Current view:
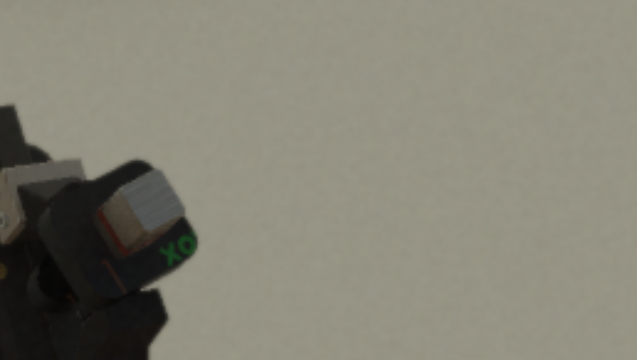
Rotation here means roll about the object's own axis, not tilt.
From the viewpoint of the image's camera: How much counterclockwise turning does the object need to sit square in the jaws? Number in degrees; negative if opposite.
-17.2
